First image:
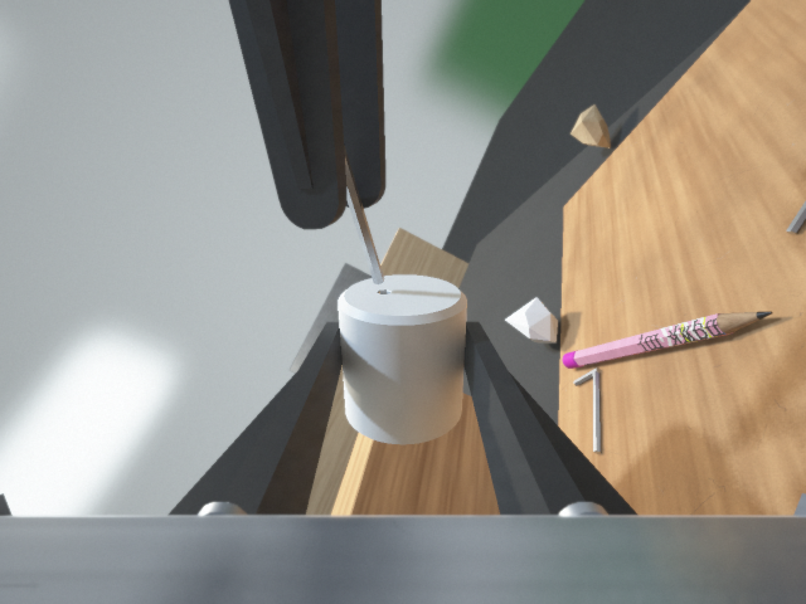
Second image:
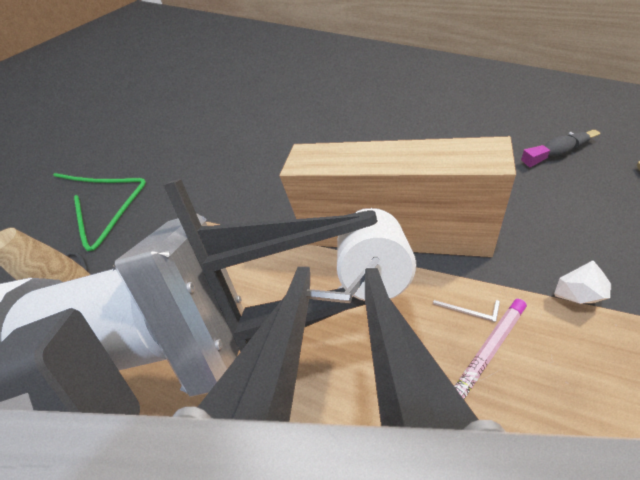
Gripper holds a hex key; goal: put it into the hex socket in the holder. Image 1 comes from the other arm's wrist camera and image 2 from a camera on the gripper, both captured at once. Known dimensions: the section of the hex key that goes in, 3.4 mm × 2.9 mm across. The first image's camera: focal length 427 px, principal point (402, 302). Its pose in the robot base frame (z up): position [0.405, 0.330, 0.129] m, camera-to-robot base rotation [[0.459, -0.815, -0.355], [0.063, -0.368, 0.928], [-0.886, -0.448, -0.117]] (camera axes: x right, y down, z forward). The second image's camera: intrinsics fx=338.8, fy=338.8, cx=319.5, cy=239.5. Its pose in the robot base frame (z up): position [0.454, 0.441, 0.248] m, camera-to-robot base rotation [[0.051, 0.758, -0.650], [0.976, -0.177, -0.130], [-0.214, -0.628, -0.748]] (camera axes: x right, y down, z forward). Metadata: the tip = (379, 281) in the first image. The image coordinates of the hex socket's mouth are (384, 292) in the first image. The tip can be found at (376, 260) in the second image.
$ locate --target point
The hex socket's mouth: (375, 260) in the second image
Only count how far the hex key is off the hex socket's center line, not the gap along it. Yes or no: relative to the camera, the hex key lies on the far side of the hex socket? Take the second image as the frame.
No
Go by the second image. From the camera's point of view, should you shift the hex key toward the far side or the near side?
The far side
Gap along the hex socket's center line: 3.1 mm
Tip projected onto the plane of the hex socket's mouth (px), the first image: (379, 291)
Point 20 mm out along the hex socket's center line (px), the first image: (382, 222)
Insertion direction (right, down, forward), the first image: [0.01, 0.93, 0.37]
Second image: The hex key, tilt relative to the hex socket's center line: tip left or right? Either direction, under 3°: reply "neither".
Right
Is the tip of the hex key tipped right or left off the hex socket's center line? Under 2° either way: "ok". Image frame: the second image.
Right
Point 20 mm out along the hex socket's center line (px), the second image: (380, 281)
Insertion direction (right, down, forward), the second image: [0.06, -0.38, 0.93]
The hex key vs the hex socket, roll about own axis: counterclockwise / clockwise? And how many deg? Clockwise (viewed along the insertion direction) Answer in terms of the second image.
Unclear from this view: somewhere between 2.0° counterclockwise and 34.0° counterclockwise. A closer look or another angle would help.
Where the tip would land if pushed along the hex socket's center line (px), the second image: (375, 257)
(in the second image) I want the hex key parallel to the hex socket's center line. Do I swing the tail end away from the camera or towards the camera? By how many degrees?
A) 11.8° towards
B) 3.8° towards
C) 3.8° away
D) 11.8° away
D
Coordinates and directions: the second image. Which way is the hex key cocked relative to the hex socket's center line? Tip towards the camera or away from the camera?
Away
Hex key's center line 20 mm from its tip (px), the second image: (364, 275)
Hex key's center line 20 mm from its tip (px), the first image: (360, 219)
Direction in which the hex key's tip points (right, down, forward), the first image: [0.21, 0.76, 0.61]
